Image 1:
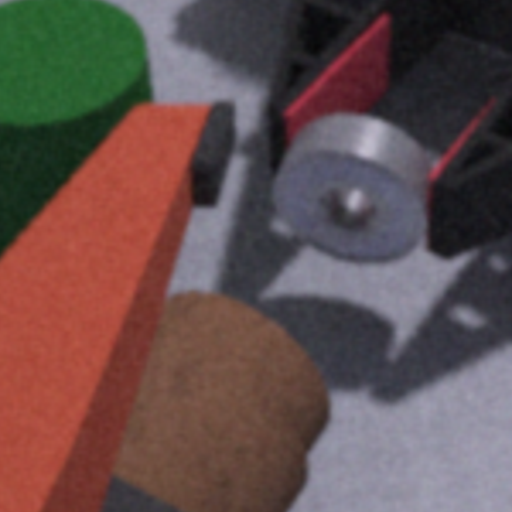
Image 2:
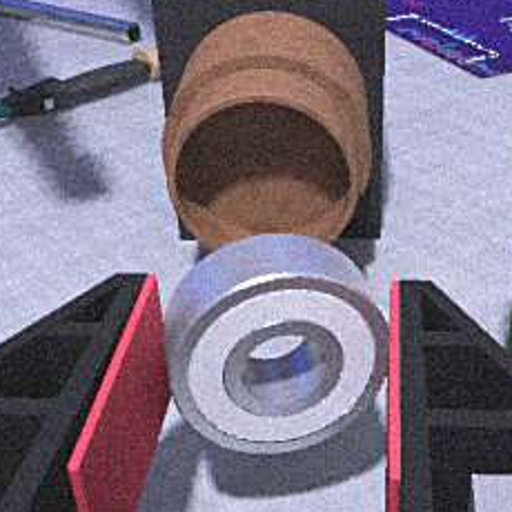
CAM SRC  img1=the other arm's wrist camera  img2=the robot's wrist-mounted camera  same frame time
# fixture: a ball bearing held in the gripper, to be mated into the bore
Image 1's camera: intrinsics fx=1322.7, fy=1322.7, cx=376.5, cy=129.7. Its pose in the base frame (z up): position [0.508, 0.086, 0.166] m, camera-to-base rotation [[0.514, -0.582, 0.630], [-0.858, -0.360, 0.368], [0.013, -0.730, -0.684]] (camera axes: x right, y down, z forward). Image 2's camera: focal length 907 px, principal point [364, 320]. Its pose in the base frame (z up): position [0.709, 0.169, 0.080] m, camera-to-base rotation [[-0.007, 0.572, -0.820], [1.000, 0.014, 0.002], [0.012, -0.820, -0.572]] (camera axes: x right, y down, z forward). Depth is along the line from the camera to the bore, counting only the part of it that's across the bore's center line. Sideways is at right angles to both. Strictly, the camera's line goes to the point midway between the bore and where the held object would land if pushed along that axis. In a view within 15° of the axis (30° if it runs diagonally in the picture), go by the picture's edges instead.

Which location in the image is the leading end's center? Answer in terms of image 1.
[348, 209]

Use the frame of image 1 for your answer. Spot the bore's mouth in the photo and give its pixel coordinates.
[244, 365]

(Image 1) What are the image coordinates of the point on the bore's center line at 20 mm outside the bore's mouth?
[320, 266]

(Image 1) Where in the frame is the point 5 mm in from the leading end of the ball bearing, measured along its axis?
[357, 186]

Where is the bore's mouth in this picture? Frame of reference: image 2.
[263, 185]

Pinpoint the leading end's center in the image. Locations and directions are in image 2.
[270, 326]

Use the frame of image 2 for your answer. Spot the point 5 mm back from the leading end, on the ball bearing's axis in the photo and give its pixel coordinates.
[278, 352]

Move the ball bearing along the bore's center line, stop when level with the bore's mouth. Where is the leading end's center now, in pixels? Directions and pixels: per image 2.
[282, 194]

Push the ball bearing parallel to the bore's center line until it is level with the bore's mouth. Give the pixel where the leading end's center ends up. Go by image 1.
[228, 364]

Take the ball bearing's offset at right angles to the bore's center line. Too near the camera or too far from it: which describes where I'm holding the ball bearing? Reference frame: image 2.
Too far from it.

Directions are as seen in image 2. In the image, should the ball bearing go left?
Yes

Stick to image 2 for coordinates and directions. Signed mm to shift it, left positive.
3 mm
